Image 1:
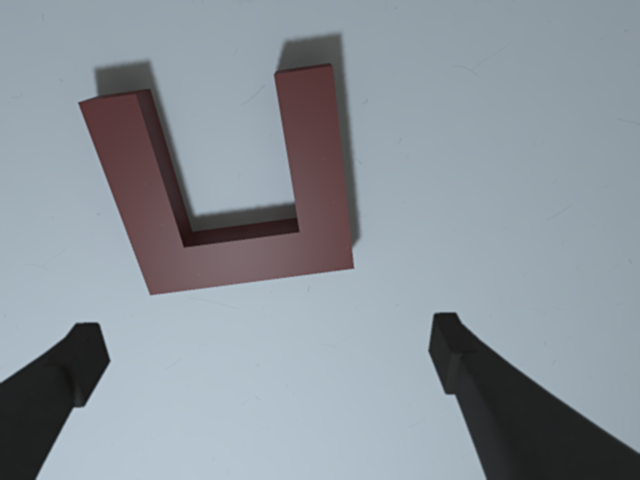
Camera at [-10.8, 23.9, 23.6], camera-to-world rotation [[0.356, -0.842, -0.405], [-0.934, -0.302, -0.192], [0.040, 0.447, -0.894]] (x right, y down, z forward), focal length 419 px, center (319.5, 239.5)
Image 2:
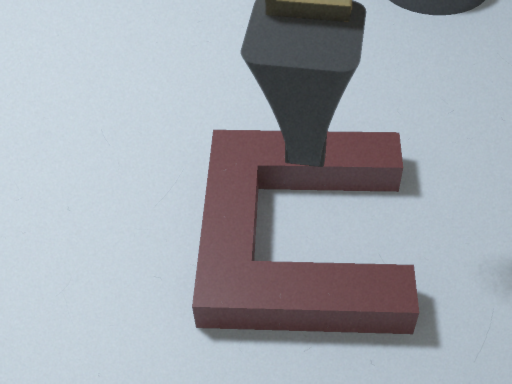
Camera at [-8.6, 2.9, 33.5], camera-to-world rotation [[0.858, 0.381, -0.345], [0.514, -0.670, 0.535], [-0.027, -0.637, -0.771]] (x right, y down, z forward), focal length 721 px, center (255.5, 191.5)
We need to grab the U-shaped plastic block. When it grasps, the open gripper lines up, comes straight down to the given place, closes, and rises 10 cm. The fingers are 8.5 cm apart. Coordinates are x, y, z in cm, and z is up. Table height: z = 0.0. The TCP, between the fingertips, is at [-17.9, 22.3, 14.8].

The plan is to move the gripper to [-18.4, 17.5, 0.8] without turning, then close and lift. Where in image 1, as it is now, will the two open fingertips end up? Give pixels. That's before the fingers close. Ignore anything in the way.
[289, 210] and [432, 207]

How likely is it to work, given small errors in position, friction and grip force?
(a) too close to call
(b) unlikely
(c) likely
c

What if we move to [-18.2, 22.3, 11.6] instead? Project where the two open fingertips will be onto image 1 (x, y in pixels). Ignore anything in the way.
[145, 285] and [398, 279]

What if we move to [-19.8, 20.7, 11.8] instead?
[180, 336] and [420, 329]
